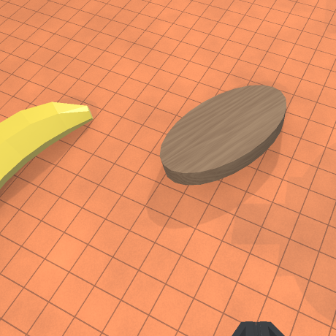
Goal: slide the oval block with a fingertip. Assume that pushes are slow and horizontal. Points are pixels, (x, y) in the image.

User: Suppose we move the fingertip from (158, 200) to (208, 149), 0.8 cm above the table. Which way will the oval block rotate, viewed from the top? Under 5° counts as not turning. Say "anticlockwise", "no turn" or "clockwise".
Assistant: no turn
